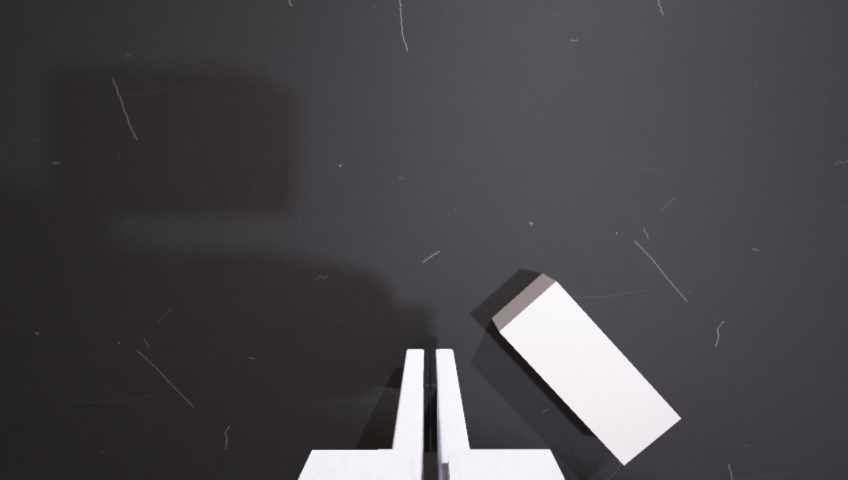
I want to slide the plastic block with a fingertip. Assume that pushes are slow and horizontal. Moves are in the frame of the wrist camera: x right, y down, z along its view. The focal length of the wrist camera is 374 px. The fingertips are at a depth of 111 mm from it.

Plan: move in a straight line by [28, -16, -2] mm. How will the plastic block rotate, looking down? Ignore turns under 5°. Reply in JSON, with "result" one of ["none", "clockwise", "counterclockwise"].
{"result": "clockwise"}

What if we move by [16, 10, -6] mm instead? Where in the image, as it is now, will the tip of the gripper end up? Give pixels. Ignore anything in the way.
[485, 418]

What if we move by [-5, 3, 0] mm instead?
[413, 385]
